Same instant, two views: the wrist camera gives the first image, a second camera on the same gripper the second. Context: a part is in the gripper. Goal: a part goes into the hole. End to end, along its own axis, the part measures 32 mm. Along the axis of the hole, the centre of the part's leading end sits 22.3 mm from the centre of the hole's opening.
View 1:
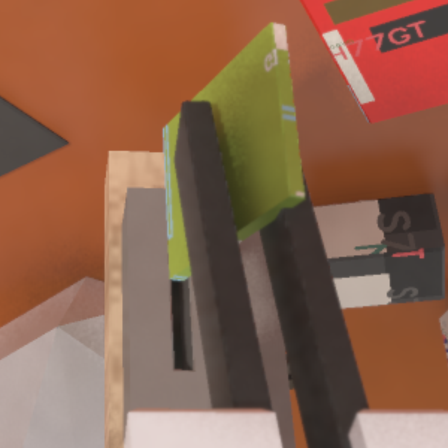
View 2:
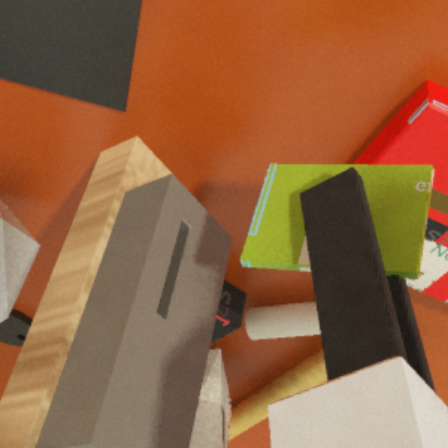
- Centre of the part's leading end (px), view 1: (171, 202)
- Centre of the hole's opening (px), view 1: (180, 296)
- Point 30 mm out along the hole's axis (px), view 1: (206, 200)
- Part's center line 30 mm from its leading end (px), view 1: (279, 113)
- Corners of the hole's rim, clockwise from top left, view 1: (168, 229), (186, 230), (193, 369), (174, 368)
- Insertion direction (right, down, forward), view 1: [0.02, 0.59, 0.81]
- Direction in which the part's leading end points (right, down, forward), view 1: [-0.30, 0.43, 0.85]
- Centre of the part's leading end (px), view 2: (256, 213)
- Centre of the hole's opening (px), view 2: (175, 267)
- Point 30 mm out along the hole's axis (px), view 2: (297, 229)
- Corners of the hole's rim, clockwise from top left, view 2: (182, 219), (190, 227), (166, 319), (157, 311)
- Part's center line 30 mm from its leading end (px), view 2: (414, 219)
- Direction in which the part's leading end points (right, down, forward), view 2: [-0.90, -0.03, 0.44]
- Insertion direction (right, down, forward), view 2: [-0.78, 0.29, 0.56]
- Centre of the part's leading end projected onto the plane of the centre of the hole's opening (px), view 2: (168, 242)
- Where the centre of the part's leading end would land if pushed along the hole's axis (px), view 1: (156, 273)

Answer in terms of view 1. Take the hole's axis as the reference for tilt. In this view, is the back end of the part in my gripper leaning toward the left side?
No

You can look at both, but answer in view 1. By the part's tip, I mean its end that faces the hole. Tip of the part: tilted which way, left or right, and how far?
20.4° to the left

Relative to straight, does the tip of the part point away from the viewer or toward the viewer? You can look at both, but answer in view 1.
away

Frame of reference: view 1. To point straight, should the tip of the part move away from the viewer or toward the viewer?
toward

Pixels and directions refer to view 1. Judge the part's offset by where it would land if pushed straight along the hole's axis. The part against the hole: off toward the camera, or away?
away

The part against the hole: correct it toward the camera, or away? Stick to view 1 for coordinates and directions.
toward the camera

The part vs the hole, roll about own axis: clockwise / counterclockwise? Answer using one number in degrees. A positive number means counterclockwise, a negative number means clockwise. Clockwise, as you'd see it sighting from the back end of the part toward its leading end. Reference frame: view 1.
2.7

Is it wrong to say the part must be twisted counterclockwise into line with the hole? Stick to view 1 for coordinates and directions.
Yes
